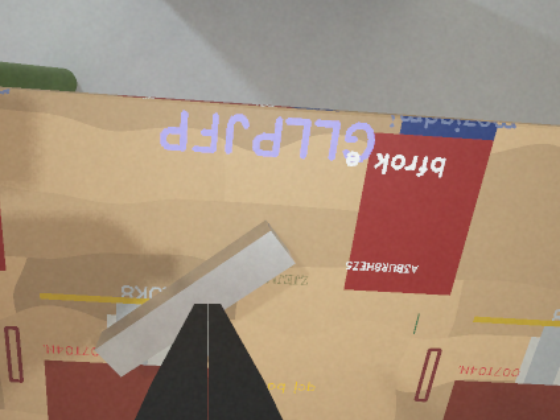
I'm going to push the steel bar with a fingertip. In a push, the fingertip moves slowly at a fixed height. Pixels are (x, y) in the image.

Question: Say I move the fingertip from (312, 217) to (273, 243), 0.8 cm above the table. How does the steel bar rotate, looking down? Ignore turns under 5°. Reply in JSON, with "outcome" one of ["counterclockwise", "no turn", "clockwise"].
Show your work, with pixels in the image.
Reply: In the image, it goes mostly left.
The center of mass is at (191, 300).
The push's line passes through the center of mass.
Pushing left, through the center of mass, slides it with almost no turn.
Answer: {"outcome": "no turn"}
